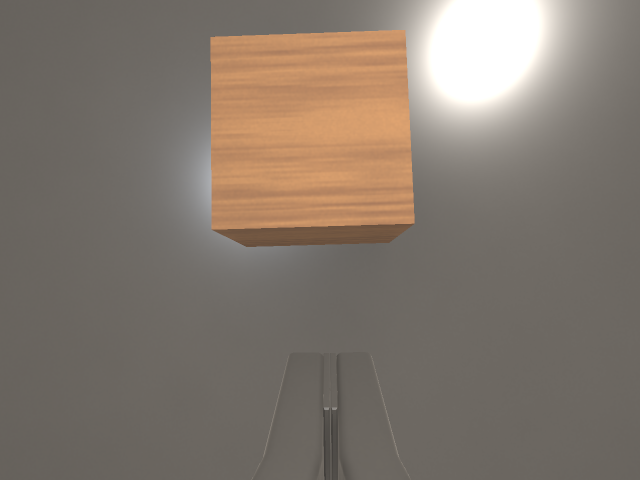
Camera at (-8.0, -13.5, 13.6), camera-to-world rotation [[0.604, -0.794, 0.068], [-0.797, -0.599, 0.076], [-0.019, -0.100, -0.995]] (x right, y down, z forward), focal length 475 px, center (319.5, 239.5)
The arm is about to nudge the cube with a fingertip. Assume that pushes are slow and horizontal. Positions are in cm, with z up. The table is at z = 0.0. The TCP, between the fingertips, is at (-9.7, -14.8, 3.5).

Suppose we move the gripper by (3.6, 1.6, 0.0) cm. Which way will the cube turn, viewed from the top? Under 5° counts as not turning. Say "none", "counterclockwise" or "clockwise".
counterclockwise

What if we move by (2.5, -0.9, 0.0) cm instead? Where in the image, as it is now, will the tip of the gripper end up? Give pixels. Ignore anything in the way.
(435, 318)

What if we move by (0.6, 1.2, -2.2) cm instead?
(305, 320)

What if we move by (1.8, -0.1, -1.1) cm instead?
(382, 316)

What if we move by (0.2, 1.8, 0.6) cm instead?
(262, 327)
